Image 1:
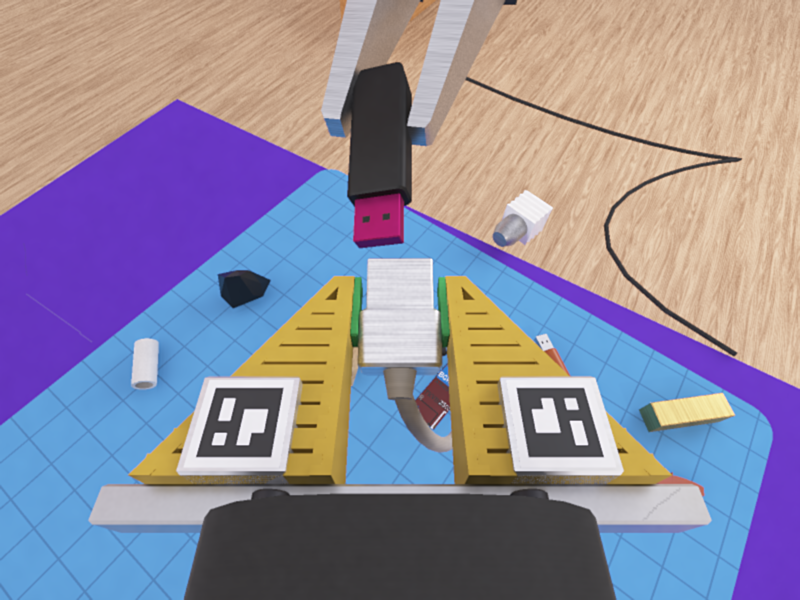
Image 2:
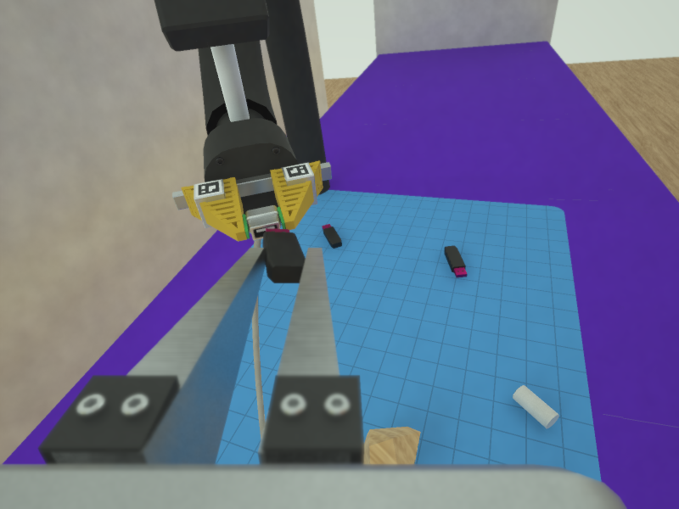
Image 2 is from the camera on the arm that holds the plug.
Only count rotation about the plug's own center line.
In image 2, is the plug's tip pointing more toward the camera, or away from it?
Away
